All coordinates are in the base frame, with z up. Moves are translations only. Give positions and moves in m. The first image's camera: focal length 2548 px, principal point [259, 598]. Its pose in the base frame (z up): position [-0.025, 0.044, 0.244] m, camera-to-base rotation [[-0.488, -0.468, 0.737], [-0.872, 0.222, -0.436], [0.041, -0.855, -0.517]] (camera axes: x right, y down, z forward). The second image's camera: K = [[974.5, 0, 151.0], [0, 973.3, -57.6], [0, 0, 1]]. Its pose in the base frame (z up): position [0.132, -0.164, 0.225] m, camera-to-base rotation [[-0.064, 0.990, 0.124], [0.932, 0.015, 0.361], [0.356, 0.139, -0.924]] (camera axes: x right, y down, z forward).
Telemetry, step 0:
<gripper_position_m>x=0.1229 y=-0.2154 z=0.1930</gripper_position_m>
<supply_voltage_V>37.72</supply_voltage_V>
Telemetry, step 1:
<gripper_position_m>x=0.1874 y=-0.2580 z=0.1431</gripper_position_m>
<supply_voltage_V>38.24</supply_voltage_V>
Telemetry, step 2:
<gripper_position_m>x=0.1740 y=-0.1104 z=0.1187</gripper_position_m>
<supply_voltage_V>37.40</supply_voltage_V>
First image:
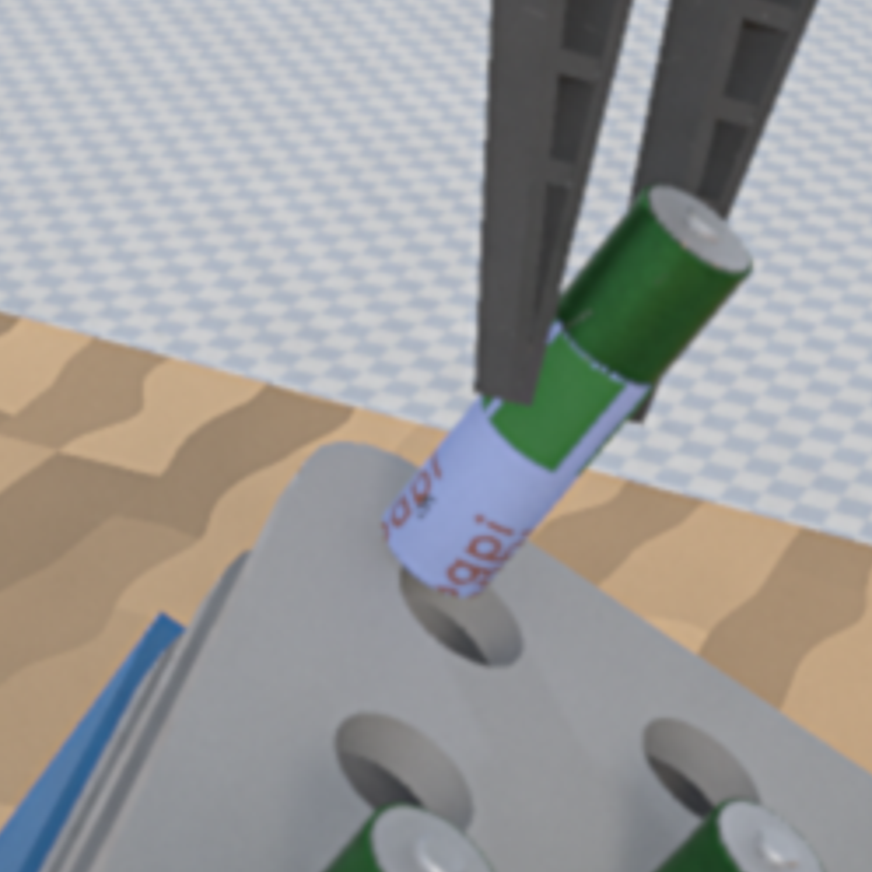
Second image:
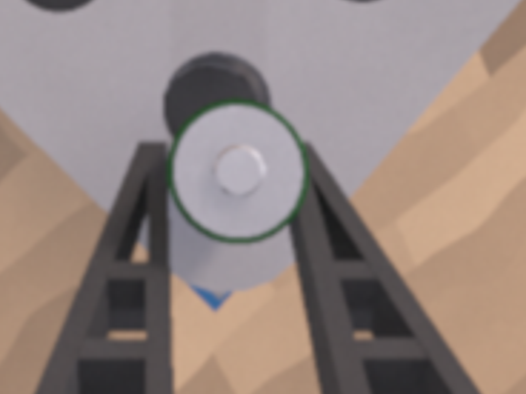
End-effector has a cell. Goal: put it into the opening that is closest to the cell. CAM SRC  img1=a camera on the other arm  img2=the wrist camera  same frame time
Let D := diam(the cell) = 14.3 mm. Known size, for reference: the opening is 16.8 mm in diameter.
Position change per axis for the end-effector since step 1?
x=-0.0134 y=0.1476 z=-0.0244
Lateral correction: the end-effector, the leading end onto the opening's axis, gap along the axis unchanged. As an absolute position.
x=0.1657 y=-0.1094 z=0.1160
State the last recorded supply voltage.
37.40 V
